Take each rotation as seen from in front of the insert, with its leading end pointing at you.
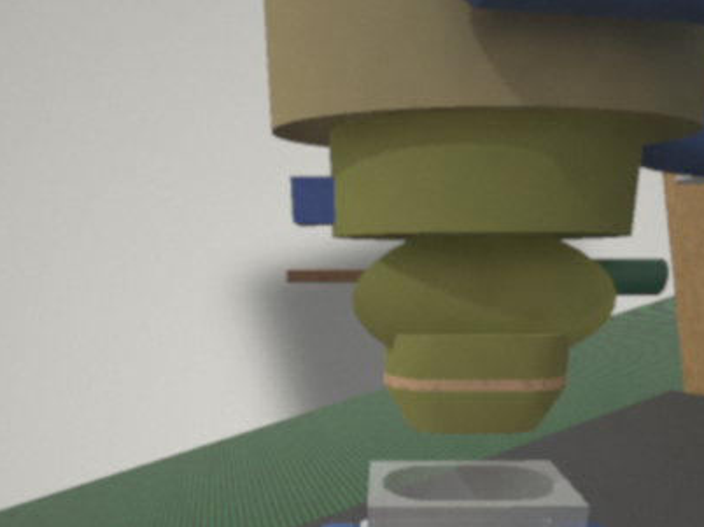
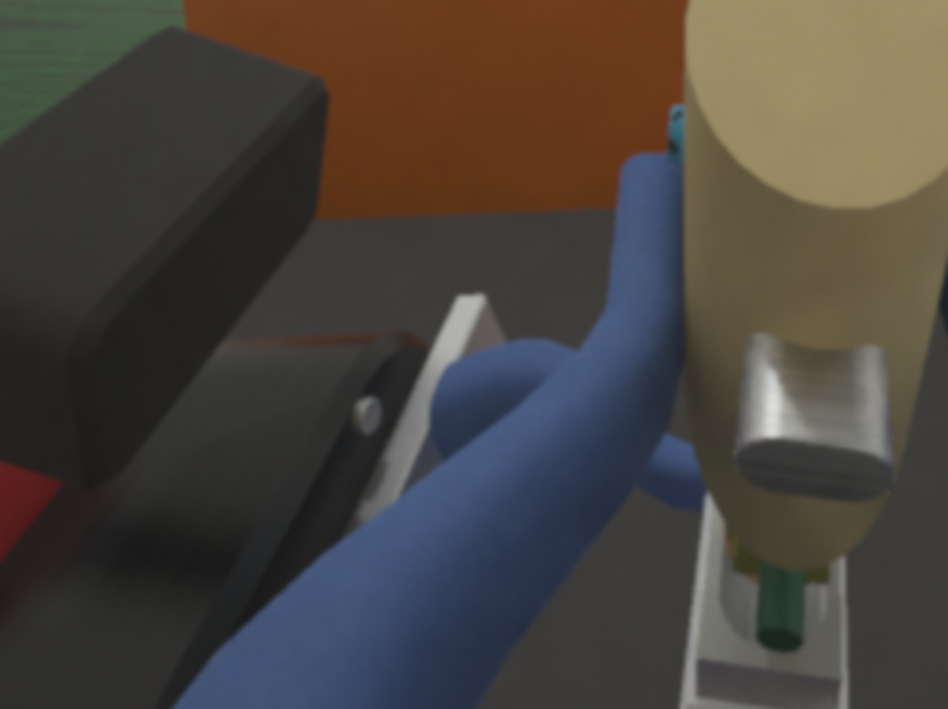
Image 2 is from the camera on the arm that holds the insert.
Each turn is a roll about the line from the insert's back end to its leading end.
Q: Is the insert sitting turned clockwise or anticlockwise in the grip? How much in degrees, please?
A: 8 degrees anticlockwise
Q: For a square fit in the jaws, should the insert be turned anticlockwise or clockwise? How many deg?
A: 8 degrees clockwise
